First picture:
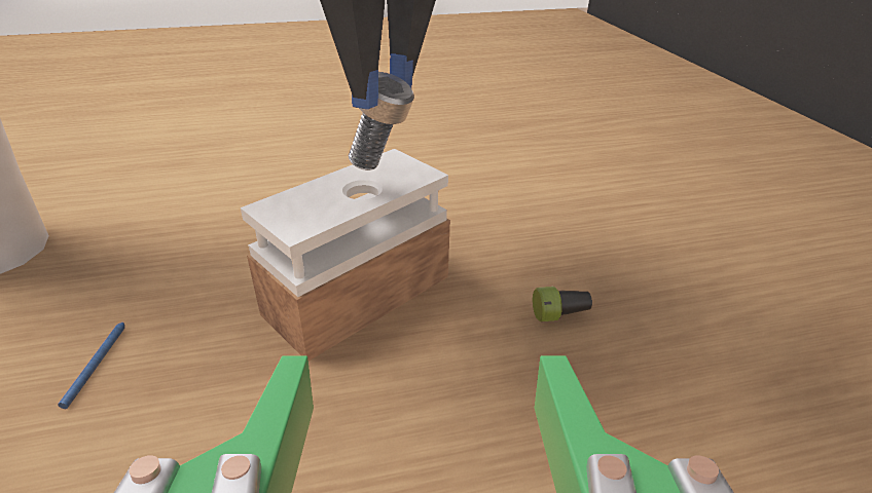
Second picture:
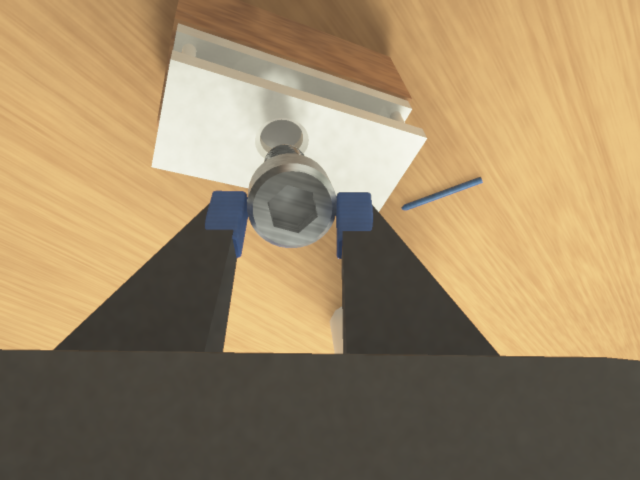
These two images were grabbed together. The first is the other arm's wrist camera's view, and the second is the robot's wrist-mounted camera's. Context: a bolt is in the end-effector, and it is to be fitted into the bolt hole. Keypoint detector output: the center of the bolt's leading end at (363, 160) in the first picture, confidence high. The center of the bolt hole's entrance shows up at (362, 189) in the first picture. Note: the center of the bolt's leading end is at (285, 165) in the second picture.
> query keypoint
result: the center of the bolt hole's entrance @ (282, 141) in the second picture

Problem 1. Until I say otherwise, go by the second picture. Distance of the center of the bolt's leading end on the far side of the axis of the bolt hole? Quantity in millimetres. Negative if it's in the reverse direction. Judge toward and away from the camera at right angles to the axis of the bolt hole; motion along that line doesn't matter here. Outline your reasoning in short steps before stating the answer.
The second picture: leading end at (285, 165), bolt hole at (282, 141)
The first picture: leading end at (363, 160), bolt hole at (362, 189)
Let g be the gap along the axis, d the offset away from the second picture's camera, and s the offset to the right in the second picture
s ≈ 0.0 mm
In the second picture it looks 8.3 mm out along the axis: 0.57 g + 0.82 d = 8.3
In the first picture it looks 14.3 mm out along the axis: 0.87 g + 0.24 d - 0.43 s = 14.3
Solving: g = 16.9 mm, d = -1.6 mm
=> -1.6
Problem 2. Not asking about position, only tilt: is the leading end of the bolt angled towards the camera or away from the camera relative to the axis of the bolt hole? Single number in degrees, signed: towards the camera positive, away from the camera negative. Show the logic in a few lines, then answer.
If it were straight, the bolt would be seen about 38° from end-on
It's seen about 16° from end-on
Its back end leans 38 - 16 = 22° towards the camera, so its leading end points away from the camera
=> -22
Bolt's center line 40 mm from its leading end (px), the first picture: (386, 93)
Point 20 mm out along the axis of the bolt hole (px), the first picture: (359, 154)
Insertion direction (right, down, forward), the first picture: [-0.01, 0.82, 0.58]
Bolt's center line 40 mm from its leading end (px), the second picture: (292, 204)
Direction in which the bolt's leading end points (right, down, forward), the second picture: [-0.12, -0.42, 0.90]
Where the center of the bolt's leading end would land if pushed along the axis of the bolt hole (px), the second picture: (281, 138)
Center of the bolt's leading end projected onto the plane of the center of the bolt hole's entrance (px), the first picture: (364, 190)
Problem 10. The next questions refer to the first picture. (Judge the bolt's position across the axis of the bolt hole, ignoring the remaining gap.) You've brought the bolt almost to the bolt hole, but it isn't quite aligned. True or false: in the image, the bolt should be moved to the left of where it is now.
True
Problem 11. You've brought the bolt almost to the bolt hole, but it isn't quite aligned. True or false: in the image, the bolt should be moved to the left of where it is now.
True
